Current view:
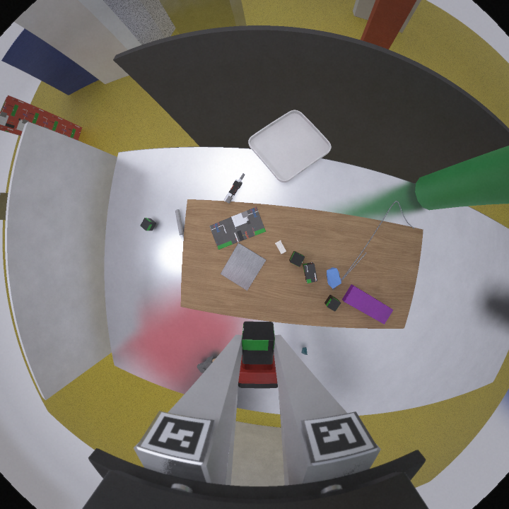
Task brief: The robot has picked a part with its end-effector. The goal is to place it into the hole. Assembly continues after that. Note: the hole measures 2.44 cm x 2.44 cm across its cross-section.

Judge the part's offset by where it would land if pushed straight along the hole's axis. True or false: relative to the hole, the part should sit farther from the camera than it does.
True
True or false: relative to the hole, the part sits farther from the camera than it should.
False
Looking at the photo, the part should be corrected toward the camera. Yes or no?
No
